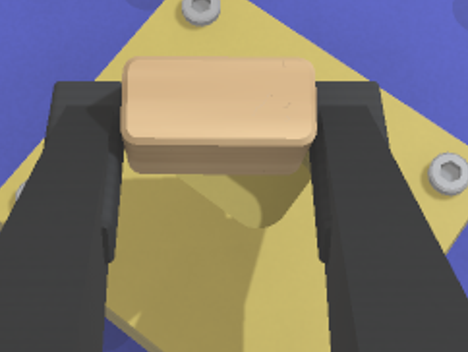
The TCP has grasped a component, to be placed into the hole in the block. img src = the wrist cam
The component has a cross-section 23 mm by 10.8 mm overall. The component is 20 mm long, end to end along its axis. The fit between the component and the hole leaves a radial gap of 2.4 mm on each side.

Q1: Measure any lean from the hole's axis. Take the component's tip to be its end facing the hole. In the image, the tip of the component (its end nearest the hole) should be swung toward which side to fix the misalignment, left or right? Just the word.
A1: right

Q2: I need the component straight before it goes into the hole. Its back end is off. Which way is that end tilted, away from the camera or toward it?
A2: Toward the camera.

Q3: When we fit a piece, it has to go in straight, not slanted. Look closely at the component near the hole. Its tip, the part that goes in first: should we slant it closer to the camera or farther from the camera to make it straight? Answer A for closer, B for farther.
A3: A

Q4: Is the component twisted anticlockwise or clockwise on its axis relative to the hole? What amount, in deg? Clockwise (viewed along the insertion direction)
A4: anticlockwise, 37 degrees

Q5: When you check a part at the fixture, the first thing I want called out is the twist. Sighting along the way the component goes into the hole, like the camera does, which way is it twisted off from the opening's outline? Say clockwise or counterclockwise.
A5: counterclockwise

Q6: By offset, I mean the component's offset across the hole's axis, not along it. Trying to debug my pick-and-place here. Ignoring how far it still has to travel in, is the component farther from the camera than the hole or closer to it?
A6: Closer

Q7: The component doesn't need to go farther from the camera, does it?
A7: Yes, it does.

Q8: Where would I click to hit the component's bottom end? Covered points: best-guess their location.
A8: (214, 135)

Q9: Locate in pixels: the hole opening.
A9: (219, 142)

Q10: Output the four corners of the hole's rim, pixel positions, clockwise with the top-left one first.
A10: (177, 51), (328, 156), (264, 240), (112, 128)

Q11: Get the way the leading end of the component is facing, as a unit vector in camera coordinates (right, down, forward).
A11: [-0.03, 0.33, 0.94]

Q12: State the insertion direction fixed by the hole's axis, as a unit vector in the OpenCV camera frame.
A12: [0.02, 0.47, 0.88]

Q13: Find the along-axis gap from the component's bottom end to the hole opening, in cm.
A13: 1.31 cm

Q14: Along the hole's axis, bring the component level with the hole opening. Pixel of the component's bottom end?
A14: (216, 168)

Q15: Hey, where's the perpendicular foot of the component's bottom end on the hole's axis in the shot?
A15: (217, 108)
